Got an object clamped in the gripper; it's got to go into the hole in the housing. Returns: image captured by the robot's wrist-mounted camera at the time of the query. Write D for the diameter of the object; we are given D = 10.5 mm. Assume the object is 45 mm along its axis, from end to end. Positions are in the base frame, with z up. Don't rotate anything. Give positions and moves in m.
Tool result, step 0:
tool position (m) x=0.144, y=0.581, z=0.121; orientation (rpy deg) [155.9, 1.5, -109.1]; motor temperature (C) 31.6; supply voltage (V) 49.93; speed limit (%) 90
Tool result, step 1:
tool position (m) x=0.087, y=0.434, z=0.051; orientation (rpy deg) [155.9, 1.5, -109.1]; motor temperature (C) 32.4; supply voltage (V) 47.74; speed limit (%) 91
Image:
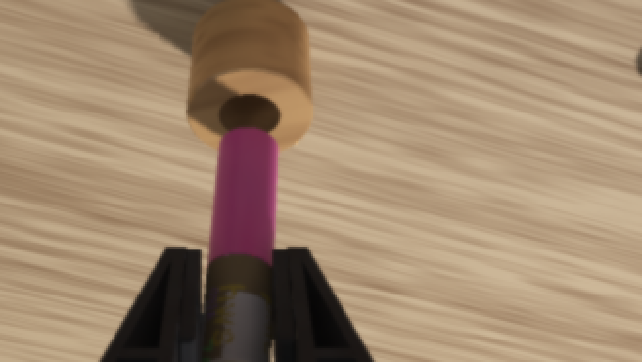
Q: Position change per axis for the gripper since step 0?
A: x=-0.057, y=-0.147, z=-0.070

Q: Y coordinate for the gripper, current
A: 0.434
